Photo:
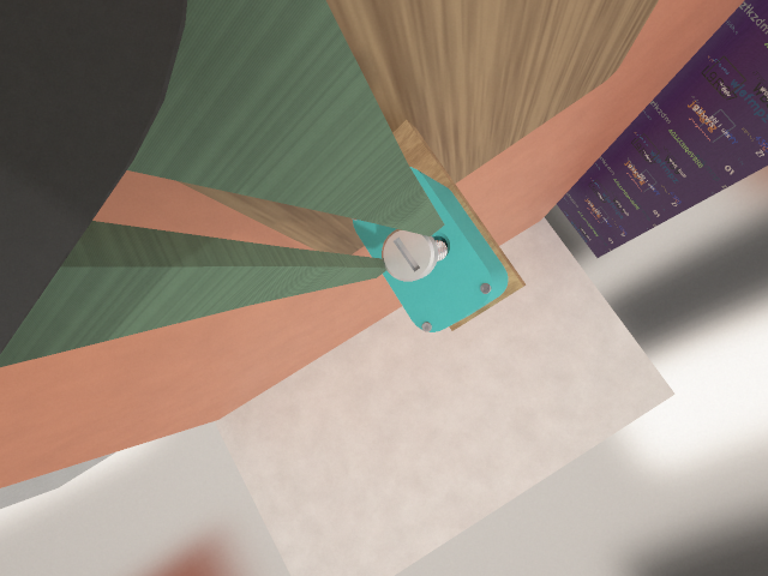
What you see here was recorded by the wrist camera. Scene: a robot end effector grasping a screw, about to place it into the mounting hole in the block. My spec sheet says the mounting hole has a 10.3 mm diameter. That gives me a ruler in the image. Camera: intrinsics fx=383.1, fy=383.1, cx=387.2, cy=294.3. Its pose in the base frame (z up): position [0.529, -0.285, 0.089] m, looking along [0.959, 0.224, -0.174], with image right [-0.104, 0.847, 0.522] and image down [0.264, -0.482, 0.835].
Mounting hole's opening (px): (436, 246)
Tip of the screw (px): (437, 250)
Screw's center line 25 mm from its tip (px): (424, 252)
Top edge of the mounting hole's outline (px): (437, 235)
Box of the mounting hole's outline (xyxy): [426, 235, 446, 257]
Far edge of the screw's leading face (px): (427, 249)
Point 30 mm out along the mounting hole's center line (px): (413, 243)
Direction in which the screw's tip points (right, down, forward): [0.32, -0.13, 0.94]
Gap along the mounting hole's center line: 4.4 mm
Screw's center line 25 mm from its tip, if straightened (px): (418, 249)
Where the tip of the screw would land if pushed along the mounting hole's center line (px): (440, 251)
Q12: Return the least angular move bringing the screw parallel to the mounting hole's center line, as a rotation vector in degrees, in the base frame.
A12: [4, -5, 4]
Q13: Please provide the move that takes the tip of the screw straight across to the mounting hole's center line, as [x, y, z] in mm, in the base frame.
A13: [0.2, -0.3, -3.0]
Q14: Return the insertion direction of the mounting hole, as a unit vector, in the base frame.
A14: [0.80, 0.60, 0.00]
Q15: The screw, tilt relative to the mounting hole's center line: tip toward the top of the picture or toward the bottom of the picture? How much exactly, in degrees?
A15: 2 degrees up
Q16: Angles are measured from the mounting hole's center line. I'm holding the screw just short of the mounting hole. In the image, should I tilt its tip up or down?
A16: Down
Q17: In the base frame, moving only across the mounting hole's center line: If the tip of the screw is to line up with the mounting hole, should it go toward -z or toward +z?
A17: -z
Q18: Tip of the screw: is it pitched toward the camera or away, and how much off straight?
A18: Away, 7°
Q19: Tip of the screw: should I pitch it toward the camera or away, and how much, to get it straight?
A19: Toward, 7°
